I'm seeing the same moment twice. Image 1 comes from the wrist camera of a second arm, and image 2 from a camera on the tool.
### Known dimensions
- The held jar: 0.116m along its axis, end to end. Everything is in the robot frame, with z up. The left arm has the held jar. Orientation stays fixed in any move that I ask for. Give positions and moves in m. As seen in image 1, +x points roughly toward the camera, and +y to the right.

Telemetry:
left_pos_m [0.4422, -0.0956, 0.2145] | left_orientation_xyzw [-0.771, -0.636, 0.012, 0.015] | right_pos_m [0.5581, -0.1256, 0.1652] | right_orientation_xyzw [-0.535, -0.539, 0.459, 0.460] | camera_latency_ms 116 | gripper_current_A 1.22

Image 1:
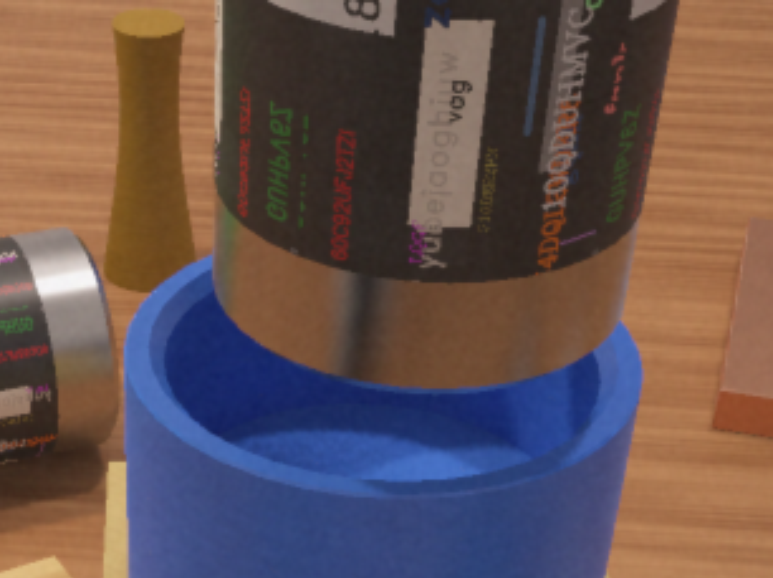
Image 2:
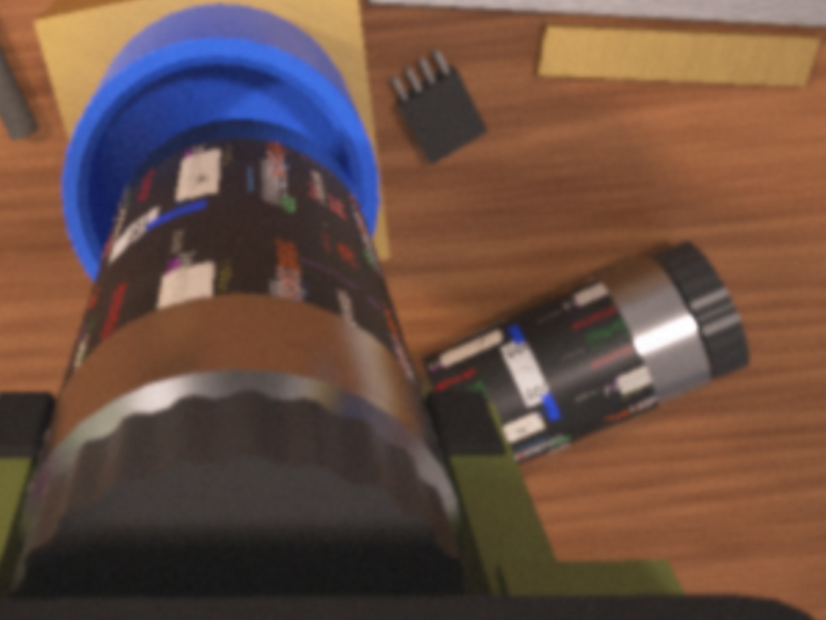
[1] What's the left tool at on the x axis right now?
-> 0.4422

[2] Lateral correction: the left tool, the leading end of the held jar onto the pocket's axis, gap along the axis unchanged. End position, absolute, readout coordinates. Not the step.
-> [0.4375, -0.0988, 0.2145]

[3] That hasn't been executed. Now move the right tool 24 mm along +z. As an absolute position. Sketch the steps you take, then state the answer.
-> Now at [0.5581, -0.1256, 0.1652]
Move by [0.0000, 0.0000, 0.0240]
x: 0.5581 + 0.0000 = 0.5581
y: -0.1256 + 0.0000 = -0.1256
z: 0.1652 + 0.0240 = 0.1892
=> [0.5581, -0.1256, 0.1892]

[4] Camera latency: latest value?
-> 116 ms
